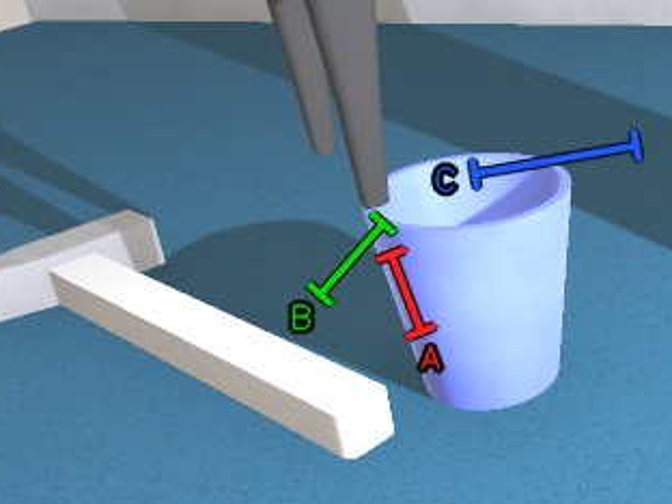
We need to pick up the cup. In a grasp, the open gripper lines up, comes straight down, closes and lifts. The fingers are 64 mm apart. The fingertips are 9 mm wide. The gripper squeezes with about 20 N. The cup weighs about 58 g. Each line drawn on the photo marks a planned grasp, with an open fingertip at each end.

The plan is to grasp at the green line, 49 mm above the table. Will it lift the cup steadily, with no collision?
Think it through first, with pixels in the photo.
Open fingertips: (320, 294) and (383, 223)
Way in: clear.
Between the pads: nothing. They close 9 mm to the side of it.
Answer: No
